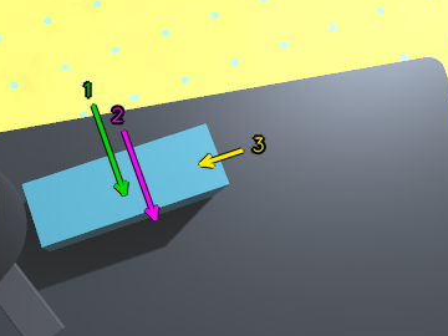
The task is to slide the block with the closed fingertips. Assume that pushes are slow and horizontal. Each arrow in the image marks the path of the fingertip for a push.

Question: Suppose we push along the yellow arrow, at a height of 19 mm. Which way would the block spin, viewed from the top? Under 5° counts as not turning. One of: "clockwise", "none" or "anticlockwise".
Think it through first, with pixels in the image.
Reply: The push goes from (241, 150) to (201, 164).
In the image, it goes mostly left.
The center of mass is at (124, 190).
The push's line passes through the center of mass.
Pushing left, through the center of mass, slides it with almost no turn.
Answer: none
